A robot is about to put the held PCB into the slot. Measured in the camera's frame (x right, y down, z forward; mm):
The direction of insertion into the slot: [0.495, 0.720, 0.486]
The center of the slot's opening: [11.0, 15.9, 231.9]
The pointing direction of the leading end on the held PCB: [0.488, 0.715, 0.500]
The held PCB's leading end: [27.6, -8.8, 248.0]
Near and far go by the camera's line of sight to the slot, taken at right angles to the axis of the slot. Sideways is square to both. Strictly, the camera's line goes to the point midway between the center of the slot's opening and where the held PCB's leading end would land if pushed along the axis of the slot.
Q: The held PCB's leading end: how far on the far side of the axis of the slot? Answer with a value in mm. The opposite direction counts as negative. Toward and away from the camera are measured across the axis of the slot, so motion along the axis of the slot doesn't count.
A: +21.2
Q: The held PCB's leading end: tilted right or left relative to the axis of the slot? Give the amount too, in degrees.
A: 0°
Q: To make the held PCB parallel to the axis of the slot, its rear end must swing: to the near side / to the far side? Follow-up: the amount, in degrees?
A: Far side, 1°
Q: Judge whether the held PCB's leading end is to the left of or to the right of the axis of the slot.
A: Right
